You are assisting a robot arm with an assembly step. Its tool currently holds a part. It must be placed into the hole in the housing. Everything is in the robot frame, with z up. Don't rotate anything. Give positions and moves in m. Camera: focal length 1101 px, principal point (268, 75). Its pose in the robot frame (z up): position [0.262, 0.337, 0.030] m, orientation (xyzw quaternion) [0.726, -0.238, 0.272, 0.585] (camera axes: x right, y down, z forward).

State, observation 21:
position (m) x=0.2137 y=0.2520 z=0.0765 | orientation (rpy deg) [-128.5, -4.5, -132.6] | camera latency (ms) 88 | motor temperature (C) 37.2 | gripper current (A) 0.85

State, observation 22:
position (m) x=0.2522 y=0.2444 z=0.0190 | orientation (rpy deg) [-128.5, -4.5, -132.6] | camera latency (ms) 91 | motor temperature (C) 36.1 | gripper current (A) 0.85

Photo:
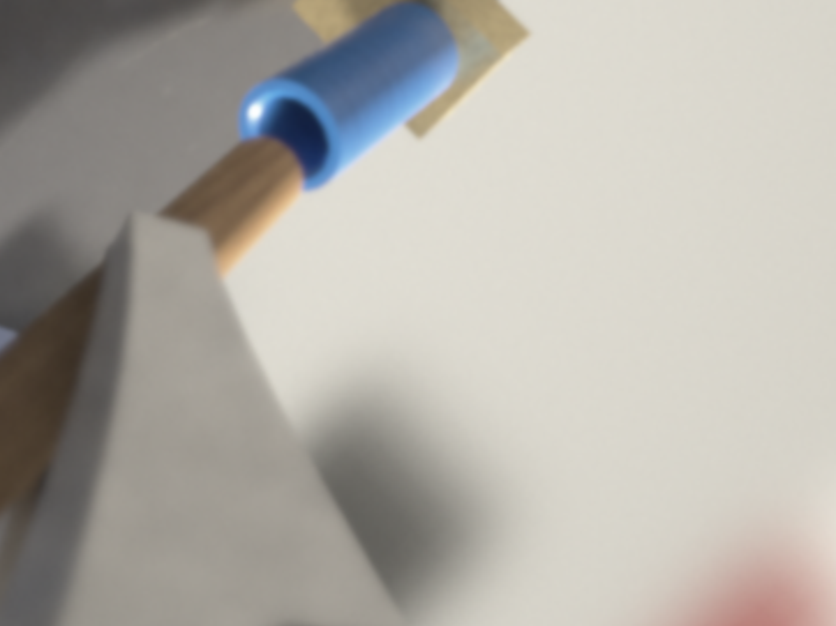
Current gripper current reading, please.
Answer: 0.85 A
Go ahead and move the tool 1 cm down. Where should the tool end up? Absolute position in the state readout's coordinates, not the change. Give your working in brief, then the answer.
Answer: Now at x=0.2522 y=0.2444 z=0.0190
Move by x=0.0000 y=0.0000 z=-0.0100
x: 0.2522 + 0.0000 = 0.2522
y: 0.2444 + 0.0000 = 0.2444
z: 0.0190 - 0.0100 = 0.0090
Final answer: x=0.2522 y=0.2444 z=0.0090
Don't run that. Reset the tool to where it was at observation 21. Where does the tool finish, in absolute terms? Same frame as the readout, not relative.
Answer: x=0.2137 y=0.2520 z=0.0765
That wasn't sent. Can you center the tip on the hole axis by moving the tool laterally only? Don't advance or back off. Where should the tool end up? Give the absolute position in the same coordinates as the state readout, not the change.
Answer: x=0.2522 y=0.2444 z=0.0172
